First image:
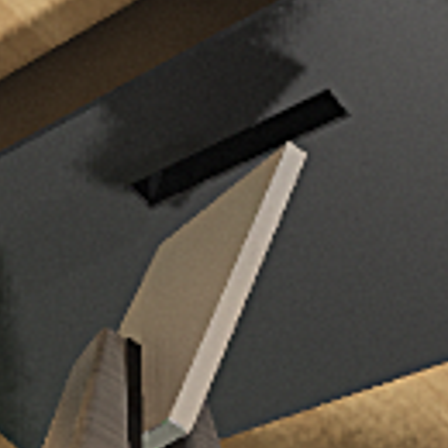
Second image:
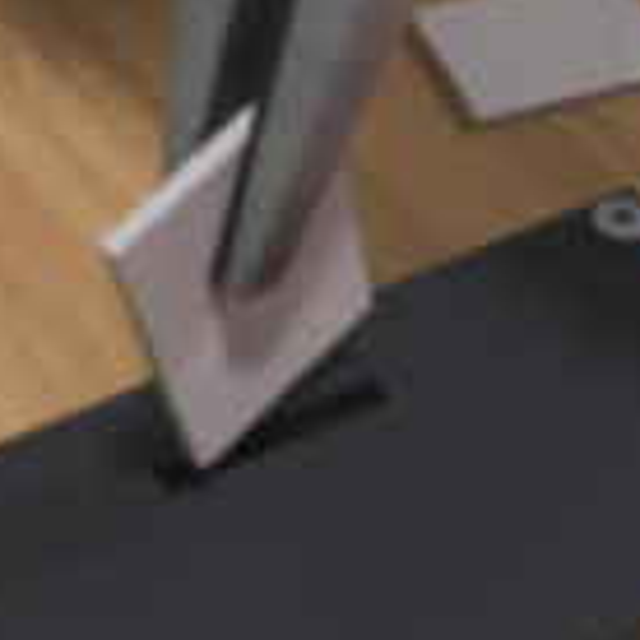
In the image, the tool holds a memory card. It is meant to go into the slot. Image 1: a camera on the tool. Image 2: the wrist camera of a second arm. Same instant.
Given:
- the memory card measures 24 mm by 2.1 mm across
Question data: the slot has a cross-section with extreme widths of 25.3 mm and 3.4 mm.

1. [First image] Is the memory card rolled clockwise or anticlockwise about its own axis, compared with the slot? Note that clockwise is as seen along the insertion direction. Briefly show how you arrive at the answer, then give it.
Across its leading end, its midline runs from (220, 195) to (237, 207)
Matched to the slot, that would run from (222, 194) to (235, 208)
So it's rolled about 17° anticlockwise
Answer: Anticlockwise
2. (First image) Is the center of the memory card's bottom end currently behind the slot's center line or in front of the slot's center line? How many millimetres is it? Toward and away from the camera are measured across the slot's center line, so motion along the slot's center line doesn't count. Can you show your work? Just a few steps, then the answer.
The first image: leading end at (229, 201), slot at (234, 152)
The second image: leading end at (281, 380), slot at (273, 432)
Let g be the gap along the axis, d the offset away from the first image's camera, and s the offset to the right in the first image
s ≈ 0.8 mm
In the first image it looks 4.7 mm out along the axis: 0.65 g + 0.76 d = 4.7
In the second image it looks 5.0 mm out along the axis: 0.62 g - 0.74 d - 0.28 s = 5.0
Solving: g = 7.8 mm, d = -0.5 mm
Answer: 0.5 mm in front
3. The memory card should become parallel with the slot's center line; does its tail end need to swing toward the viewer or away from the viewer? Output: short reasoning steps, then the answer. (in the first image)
If it were straight, the memory card would be seen about 43° from end-on
It's seen about 51° from end-on
Its tail end leans 51 - 43 = 8° away from the viewer, so its leading end points toward the viewer
Answer: Toward
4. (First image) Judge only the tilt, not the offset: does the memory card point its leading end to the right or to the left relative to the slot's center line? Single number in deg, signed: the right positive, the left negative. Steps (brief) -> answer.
Leading end at (229, 201)
20 mm back along its center line: (157, 358)
If it were straight, that would be at (189, 349)
The difference has a component of 28.8 px to the left
At about 11.24 px/mm, that's 28.8 / 11.24 = 2.6 mm
Its tail end leans asin(2.6 / 20) = 7° that way, so its leading end points to the right
Answer: 7
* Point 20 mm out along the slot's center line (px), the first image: (197, 289)
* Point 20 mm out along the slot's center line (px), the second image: (271, 295)
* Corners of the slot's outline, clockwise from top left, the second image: (152, 468), (372, 374), (389, 397), (168, 492)
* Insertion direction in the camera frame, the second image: [-0.03, 0.56, 0.83]
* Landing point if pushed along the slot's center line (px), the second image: (282, 430)
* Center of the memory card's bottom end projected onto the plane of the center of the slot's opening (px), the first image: (242, 151)
